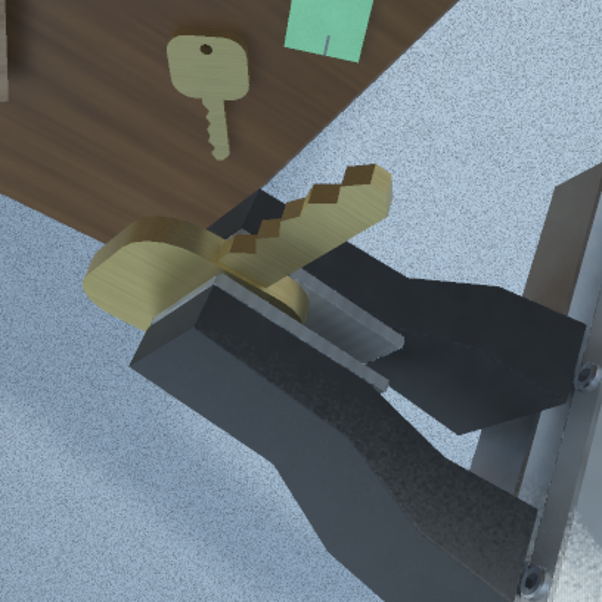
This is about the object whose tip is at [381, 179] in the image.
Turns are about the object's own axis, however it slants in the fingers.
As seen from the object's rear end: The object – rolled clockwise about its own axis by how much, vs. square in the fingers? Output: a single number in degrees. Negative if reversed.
5
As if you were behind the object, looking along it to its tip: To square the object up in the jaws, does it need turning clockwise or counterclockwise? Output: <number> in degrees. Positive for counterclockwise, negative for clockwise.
5
